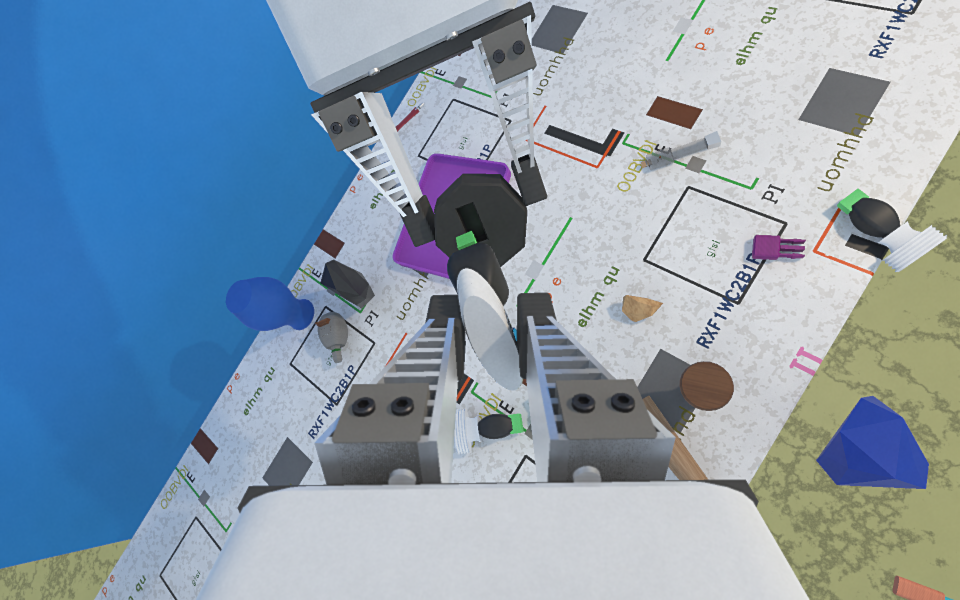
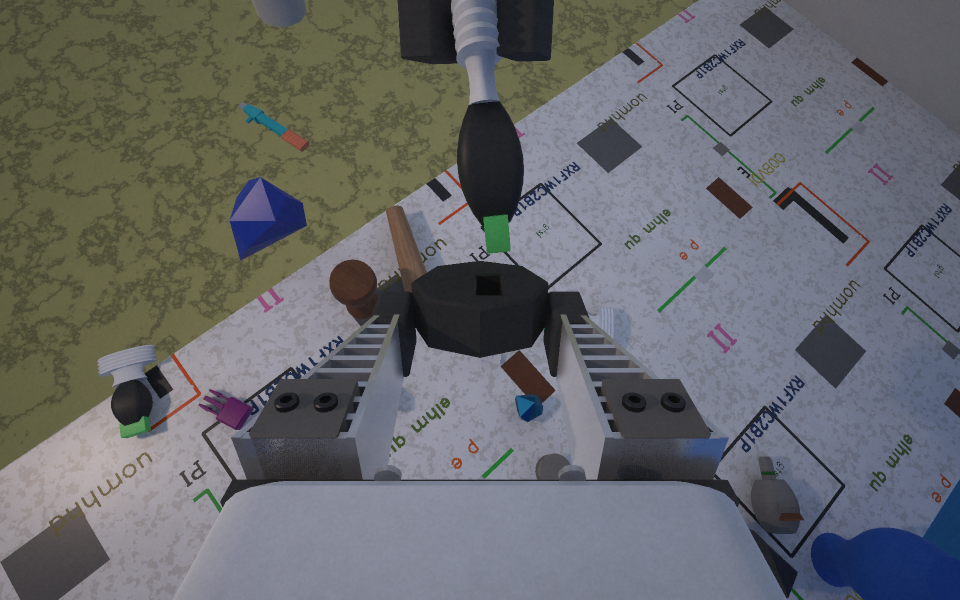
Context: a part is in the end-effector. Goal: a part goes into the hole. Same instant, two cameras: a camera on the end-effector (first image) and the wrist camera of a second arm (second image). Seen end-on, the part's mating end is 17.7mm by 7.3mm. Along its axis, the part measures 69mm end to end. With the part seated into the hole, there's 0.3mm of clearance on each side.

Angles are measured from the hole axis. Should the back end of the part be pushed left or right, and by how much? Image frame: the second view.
Right, 6°
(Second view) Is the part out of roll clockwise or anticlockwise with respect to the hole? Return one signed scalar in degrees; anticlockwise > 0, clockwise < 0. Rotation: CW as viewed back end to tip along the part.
0
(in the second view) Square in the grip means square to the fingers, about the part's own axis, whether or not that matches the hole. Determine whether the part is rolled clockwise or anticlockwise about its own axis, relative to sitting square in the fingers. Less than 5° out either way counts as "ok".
anticlockwise
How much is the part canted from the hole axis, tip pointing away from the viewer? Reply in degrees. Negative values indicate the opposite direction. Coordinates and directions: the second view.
-4
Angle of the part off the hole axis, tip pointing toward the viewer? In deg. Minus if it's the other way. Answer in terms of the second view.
4
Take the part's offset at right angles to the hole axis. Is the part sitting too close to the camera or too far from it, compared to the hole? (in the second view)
Too far
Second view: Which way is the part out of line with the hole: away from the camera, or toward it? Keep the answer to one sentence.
It is out of line away from the camera.
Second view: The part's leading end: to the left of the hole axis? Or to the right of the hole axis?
right
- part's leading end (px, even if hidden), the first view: (471, 250)
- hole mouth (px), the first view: (472, 224)
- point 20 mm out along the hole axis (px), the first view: (471, 242)
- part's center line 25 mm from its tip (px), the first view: (477, 278)
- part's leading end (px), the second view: (498, 246)
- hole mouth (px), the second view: (488, 283)
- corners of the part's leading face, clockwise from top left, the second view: (486, 242), (507, 240), (510, 251), (487, 253)
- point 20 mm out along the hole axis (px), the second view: (489, 221)
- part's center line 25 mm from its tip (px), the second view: (490, 167)
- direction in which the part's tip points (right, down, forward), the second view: [0.11, 0.94, 0.31]
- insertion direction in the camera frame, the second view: [0.00, 0.93, 0.38]
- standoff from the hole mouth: 10.1 mm
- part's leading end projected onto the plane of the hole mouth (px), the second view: (497, 276)
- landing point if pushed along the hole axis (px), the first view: (471, 241)
